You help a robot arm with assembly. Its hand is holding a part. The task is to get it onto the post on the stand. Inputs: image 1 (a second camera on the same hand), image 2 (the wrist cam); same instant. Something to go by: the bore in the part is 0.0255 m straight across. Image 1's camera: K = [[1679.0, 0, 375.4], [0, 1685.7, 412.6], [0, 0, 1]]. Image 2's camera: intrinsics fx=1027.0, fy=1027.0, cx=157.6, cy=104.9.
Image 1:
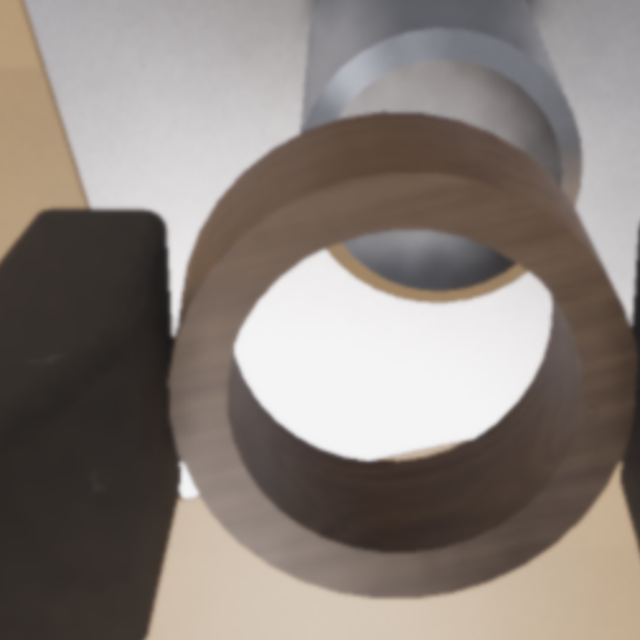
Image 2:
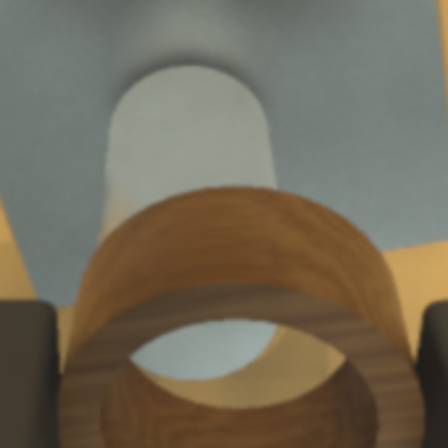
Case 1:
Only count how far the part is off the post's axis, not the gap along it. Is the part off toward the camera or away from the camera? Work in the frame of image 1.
away from the camera

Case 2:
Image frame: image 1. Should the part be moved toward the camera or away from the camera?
toward the camera

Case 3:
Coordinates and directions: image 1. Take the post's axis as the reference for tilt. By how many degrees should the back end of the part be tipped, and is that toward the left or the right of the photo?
2°, toward the left.

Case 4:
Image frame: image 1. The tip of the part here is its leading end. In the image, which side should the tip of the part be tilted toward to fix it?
Right

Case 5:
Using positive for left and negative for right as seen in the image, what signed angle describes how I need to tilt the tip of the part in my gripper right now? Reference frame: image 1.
-2°

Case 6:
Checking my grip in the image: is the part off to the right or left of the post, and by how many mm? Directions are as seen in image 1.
Left, 5 mm

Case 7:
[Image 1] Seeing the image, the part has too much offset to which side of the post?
The left

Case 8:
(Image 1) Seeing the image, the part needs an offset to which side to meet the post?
The right
